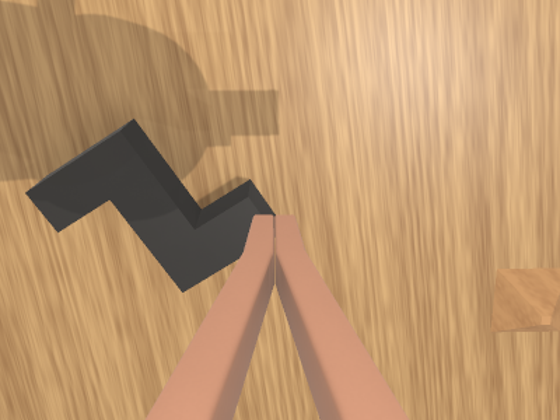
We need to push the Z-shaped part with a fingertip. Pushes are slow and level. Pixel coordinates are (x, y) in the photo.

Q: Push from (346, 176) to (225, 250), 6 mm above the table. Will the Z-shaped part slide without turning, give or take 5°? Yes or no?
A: No
